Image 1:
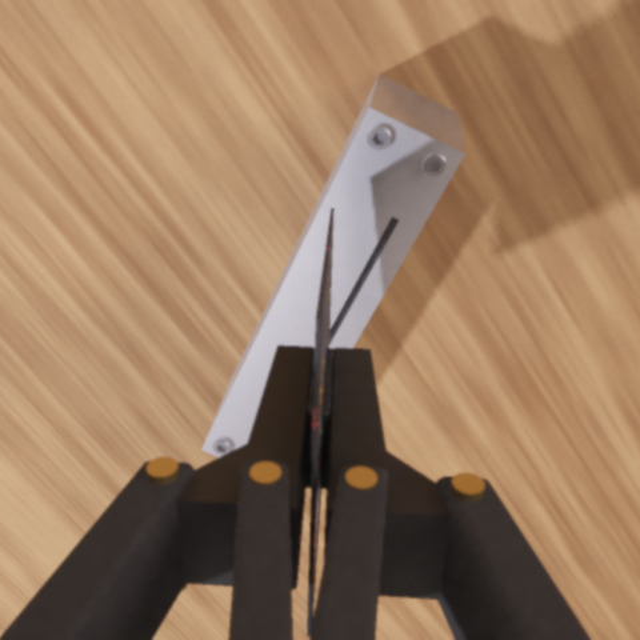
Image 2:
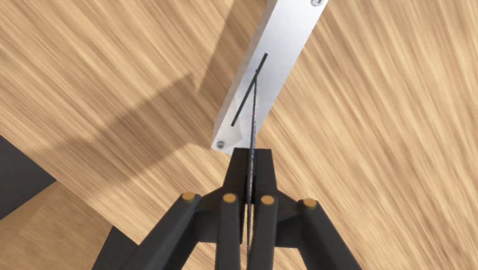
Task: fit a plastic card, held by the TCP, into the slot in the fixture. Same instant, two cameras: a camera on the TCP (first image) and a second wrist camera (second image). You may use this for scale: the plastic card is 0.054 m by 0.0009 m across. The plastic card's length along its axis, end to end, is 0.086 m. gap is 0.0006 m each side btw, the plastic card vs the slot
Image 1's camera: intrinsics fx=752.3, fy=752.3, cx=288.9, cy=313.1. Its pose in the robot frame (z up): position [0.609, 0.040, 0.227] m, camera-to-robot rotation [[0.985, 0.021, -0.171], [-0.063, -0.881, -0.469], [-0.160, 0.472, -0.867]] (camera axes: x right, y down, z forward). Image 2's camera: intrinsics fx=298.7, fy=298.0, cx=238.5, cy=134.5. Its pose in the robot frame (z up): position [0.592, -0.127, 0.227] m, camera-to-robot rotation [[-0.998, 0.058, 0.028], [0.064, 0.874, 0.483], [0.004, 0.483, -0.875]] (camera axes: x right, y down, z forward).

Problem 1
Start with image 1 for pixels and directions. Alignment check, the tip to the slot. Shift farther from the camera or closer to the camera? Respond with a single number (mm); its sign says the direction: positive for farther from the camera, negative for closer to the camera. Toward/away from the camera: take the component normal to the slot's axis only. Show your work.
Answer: Image 1: tip at (329, 312), slot at (349, 301)
Image 2: tip at (255, 109), slot at (248, 92)
Let g be the gap along the axis, d the offset away from image 1's camera, and s the offset to the right in image 1
s ≈ -4.8 mm
In image 1 it looks 3.8 mm out along the axis: 0.47 g + 0.88 d + 0.02 s = 3.8
In image 2 it looks 10.8 mm out along the axis: 0.36 g - 0.9 d - 0.24 s = 10.8
Solving: g = 16.2 mm, d = -4.2 mm
=> 4.2
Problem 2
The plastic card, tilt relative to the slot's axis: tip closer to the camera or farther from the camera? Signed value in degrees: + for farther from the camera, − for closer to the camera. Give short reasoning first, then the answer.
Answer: If it were straight, the plastic card would be seen about 29° from end-on
It's seen about 18° from end-on
Its back end leans 29 - 18 = 11° closer to the camera, so its tip points farther from the camera
=> 11
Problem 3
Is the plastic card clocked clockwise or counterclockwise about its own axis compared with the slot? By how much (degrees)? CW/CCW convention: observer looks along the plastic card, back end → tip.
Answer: Counterclockwise, 24°
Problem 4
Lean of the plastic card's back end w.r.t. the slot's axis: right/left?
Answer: Right
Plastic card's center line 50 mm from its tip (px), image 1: (322, 391)
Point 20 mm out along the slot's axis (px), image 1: (342, 337)
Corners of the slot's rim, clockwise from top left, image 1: (391, 217), (399, 220), (313, 375), (306, 372)
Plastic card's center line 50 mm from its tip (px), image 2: (251, 166)
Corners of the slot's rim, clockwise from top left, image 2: (264, 53), (268, 54), (233, 126), (230, 125)
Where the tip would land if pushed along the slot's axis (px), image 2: (254, 99)
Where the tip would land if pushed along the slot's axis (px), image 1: (335, 284)
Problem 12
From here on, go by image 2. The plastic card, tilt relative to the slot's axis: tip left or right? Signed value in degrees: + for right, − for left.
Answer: 6
